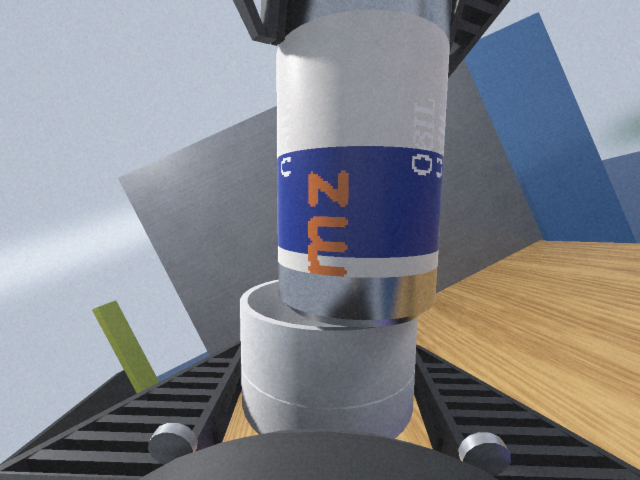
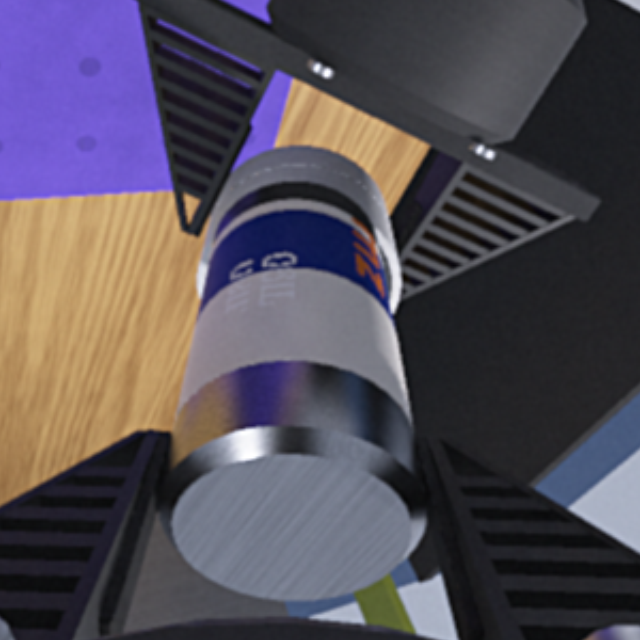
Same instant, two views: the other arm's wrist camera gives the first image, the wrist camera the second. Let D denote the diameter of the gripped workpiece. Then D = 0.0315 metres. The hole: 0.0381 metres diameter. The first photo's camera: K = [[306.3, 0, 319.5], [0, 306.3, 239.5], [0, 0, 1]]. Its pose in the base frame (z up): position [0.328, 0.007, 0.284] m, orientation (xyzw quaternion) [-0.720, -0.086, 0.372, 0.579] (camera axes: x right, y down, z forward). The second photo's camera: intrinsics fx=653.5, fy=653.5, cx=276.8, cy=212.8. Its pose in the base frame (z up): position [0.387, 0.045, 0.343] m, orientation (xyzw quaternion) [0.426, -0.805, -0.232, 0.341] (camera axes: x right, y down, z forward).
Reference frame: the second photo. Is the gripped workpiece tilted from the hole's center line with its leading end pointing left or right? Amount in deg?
0°
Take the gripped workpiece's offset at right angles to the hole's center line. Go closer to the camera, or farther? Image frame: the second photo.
Farther.
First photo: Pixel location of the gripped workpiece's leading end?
(354, 301)
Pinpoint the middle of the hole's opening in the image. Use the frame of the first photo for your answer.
(328, 295)
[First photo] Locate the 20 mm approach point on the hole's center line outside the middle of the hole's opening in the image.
(329, 212)
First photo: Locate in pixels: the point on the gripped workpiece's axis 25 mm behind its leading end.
(357, 179)
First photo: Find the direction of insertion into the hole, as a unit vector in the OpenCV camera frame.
[-0.01, 0.99, 0.12]
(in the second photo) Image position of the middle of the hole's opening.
(298, 287)
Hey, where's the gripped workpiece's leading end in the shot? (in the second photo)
(295, 248)
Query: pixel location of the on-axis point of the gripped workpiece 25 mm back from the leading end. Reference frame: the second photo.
(294, 335)
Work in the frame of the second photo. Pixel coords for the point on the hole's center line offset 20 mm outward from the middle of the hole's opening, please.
(297, 356)
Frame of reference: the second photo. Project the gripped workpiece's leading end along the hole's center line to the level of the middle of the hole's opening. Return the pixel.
(295, 243)
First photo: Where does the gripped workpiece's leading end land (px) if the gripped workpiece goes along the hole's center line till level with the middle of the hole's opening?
(354, 309)
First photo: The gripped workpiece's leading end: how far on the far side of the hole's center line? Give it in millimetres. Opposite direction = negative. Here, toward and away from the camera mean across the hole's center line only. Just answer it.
-9.2
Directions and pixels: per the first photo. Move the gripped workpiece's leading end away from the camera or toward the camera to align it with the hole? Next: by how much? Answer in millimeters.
9.2 mm away
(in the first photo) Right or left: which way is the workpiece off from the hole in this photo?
It's off to the right.
